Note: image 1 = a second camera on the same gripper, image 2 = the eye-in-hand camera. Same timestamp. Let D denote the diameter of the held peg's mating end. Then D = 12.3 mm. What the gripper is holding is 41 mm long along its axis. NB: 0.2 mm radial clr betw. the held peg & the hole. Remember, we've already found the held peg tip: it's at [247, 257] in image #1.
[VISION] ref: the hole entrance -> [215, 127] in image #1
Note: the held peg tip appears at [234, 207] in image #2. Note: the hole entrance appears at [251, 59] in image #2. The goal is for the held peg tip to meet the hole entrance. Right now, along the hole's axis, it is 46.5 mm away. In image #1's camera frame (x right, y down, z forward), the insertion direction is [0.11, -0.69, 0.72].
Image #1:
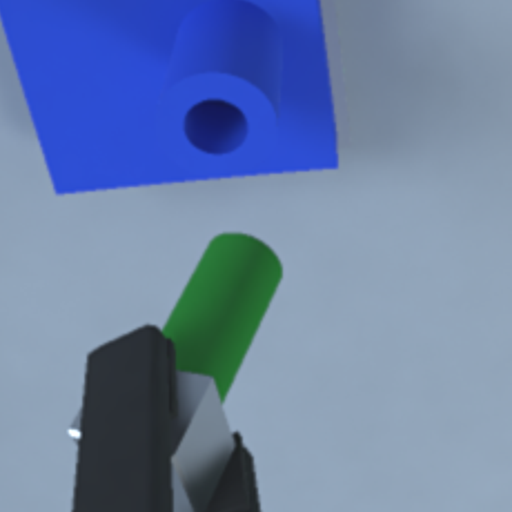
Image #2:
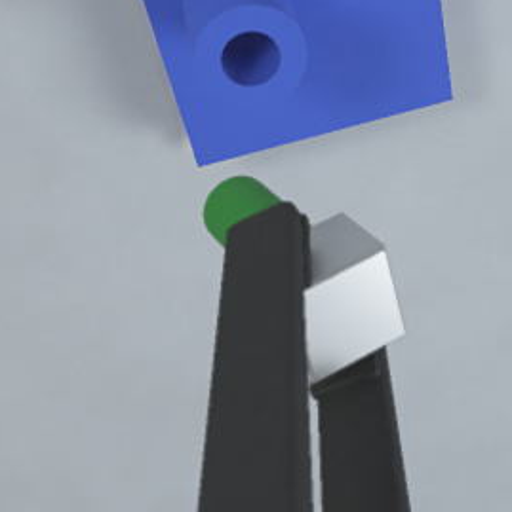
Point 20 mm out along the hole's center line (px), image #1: [205, 184]
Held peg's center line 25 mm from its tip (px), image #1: [183, 383]
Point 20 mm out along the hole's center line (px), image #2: [263, 103]
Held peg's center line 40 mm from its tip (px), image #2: [346, 312]
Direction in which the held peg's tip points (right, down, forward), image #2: [-0.45, -0.37, 0.81]
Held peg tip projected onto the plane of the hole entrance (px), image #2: [210, 85]
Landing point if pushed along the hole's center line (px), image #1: [262, 106]
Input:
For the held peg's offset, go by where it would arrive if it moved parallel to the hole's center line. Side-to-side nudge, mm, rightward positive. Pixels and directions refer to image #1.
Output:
-8.3 mm
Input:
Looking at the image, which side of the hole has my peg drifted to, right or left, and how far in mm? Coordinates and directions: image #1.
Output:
Right, 8.3 mm
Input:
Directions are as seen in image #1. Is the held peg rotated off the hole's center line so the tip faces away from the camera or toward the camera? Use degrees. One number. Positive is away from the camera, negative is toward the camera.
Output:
-11
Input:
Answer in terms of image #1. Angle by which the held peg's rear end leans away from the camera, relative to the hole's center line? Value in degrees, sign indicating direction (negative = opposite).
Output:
+11
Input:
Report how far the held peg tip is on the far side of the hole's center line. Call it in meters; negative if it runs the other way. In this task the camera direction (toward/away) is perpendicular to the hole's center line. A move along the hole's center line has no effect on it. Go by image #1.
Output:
-0.0061
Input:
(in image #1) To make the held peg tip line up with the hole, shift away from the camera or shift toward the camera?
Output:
Away
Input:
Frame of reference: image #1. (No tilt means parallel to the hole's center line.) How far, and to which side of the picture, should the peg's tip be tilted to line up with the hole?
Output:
16° to the left
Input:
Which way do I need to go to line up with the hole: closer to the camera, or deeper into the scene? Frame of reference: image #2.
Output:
Closer to the camera.
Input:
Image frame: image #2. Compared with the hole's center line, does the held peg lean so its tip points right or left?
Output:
Left
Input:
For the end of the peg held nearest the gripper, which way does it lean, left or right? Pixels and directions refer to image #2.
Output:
right
